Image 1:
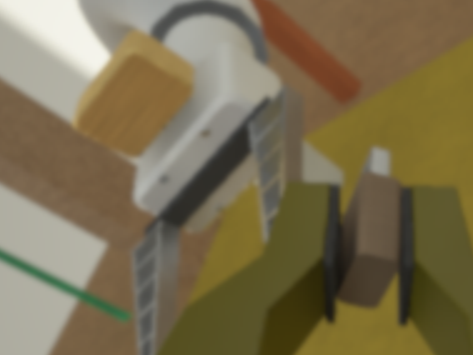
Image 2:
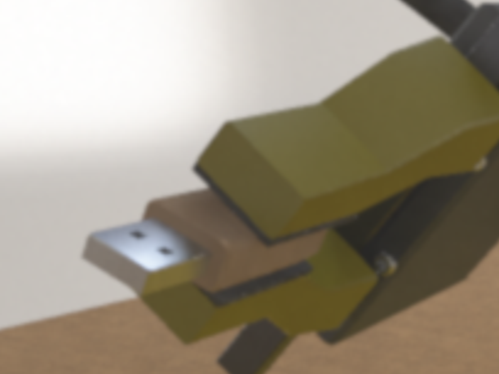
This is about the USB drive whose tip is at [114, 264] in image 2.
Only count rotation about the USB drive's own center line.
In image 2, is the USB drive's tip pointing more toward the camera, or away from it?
toward
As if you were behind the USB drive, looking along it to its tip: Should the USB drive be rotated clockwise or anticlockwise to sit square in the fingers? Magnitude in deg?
17 degrees anticlockwise
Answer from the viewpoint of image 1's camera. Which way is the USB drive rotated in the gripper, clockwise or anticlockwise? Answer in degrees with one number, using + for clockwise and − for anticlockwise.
17
